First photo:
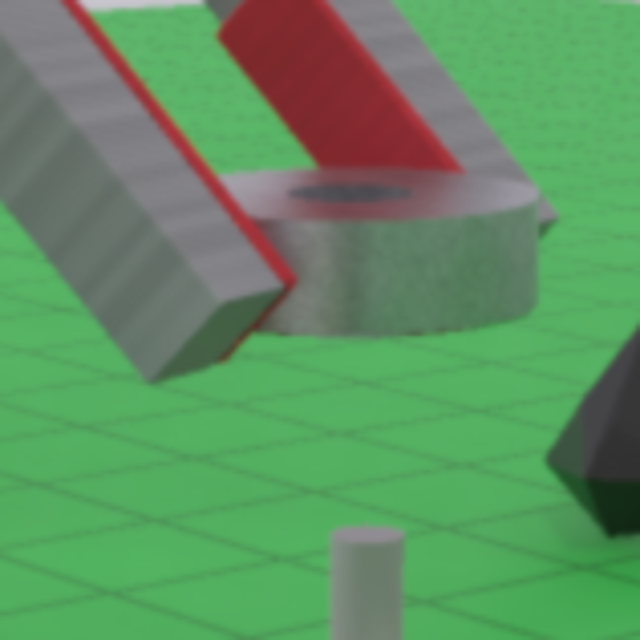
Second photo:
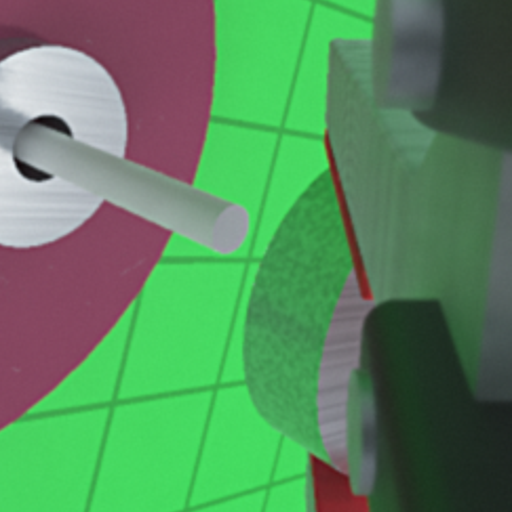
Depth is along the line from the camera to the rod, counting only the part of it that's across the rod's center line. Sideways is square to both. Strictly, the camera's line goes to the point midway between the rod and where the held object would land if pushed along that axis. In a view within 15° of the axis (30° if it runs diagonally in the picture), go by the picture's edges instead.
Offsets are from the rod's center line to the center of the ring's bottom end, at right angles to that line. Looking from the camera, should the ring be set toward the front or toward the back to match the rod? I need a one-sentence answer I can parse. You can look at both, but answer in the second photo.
It should be set toward the back.
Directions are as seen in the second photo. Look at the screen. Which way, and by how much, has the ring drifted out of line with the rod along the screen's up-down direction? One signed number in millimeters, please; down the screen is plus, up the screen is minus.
+1 mm
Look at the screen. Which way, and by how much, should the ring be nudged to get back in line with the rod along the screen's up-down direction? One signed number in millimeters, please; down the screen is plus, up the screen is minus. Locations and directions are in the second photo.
-1 mm
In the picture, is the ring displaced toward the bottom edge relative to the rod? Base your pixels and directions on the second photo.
Yes
